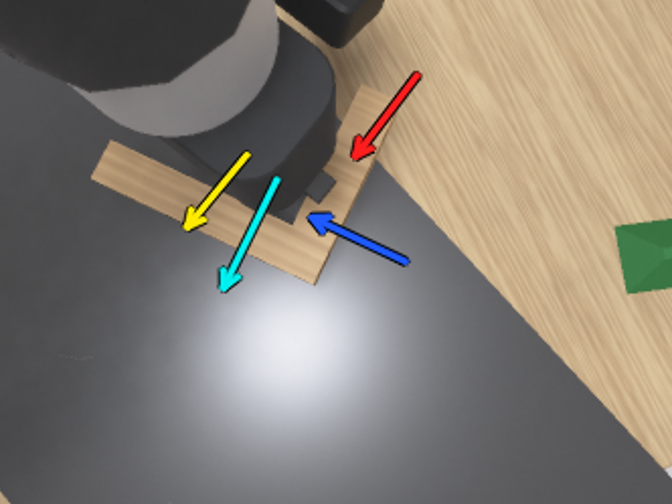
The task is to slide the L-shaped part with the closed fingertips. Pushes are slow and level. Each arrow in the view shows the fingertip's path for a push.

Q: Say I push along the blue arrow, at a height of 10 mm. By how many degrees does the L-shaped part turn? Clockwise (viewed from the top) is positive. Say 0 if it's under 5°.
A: 0
